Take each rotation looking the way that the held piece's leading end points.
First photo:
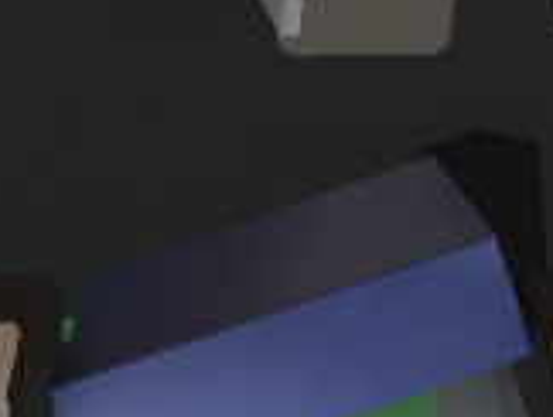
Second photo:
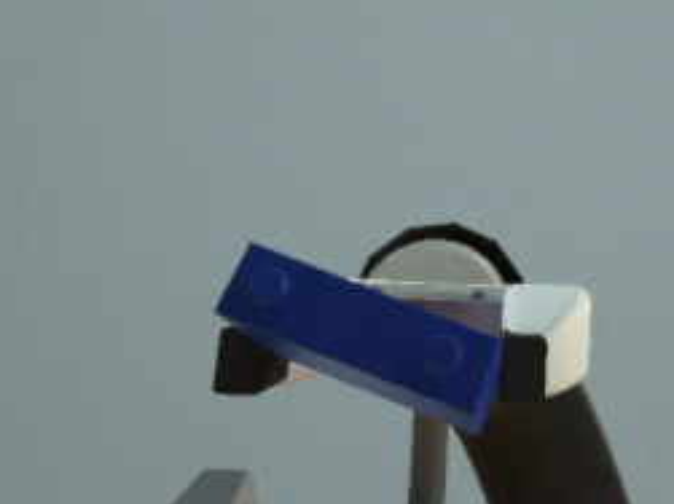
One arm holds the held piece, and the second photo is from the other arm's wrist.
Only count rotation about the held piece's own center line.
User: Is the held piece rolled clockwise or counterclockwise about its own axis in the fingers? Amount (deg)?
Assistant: counterclockwise, 18.5°

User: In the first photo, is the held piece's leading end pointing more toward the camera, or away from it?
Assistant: away

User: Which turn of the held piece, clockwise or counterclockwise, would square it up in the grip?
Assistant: clockwise
